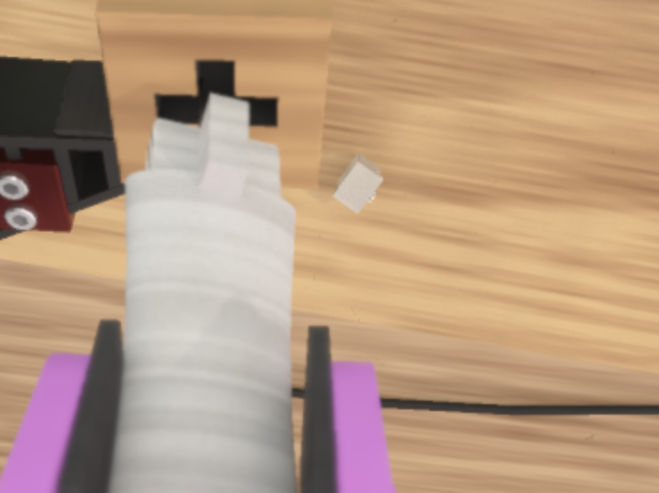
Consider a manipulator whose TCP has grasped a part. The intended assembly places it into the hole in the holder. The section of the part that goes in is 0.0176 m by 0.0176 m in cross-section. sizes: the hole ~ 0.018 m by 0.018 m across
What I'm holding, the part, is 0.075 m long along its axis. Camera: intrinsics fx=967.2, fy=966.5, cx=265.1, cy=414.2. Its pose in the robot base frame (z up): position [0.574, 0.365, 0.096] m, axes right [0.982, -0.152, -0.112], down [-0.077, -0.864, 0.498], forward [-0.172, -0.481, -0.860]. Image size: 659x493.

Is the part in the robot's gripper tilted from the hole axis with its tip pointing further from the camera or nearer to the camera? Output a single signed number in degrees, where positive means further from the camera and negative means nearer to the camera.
3
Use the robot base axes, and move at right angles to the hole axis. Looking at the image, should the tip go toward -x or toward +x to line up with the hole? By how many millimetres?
0.4 mm -x
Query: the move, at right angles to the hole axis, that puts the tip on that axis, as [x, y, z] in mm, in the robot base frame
[-0.4, -1.7, -1.0]
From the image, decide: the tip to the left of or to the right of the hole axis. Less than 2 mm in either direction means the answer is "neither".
neither
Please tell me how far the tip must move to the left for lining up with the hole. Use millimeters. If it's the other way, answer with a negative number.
-0.1
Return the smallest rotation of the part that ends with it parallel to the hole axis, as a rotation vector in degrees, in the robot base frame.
[3, -3, -1]
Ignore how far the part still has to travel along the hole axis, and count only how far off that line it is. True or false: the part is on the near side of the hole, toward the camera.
True
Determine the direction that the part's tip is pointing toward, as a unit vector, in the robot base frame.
[-0.05, 0.44, -0.90]
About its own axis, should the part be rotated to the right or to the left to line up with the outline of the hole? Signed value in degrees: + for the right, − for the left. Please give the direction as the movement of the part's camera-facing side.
-16
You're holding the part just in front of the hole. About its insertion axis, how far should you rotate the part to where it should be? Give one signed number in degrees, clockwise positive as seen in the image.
-16°
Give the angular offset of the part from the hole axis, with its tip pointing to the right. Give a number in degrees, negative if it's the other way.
-2
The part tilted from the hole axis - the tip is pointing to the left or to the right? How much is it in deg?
2° left
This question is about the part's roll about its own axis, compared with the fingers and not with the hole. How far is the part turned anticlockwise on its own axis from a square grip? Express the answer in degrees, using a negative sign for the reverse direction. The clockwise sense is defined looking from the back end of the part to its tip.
-16
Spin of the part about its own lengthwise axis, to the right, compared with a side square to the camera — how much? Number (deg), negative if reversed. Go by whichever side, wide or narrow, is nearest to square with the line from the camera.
13
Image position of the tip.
(213, 145)
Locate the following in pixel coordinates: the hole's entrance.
(216, 110)
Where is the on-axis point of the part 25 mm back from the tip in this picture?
(210, 278)
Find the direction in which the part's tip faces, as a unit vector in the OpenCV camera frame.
[-0.02, -0.82, 0.57]
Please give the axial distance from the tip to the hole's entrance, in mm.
9.5
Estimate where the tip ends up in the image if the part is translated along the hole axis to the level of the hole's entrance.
(216, 99)
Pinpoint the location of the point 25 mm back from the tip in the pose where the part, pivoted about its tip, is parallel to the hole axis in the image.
(202, 285)
